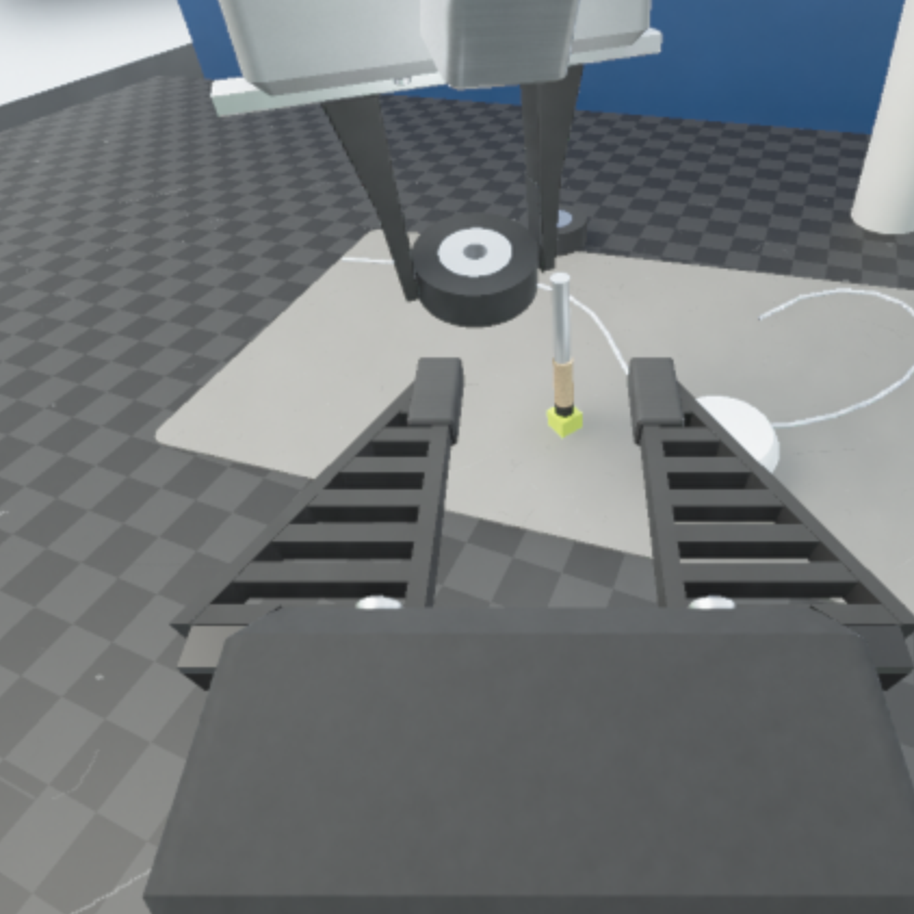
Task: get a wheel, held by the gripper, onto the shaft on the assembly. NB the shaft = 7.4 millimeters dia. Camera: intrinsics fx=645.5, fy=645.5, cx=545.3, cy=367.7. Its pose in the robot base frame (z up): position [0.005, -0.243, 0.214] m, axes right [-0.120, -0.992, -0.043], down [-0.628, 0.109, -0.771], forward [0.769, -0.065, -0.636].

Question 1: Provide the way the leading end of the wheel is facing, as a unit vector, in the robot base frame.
[0.19, 0.05, -0.98]
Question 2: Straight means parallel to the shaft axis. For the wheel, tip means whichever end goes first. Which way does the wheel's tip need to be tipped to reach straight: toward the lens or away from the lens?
Toward the lens, by 11°.
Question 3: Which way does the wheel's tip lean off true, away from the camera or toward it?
Away
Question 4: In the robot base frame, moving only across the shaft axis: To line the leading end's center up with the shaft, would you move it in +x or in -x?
+x
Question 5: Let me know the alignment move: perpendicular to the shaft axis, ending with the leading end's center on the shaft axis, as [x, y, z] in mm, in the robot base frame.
[6.9, -31.9, 0.0]
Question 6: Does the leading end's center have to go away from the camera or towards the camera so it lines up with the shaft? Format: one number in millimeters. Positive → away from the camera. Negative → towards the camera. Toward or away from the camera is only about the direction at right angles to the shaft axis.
8
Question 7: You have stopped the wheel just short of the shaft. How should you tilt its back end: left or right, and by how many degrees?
Left, 3°
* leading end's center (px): [477, 285]
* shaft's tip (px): [559, 277]
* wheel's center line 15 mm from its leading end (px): [475, 254]
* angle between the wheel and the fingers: 12 deg
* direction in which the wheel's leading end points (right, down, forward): [-0.03, 0.64, 0.77]
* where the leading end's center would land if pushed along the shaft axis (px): [478, 295]
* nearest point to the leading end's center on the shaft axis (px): [559, 268]
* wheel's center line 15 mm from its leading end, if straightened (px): [473, 250]
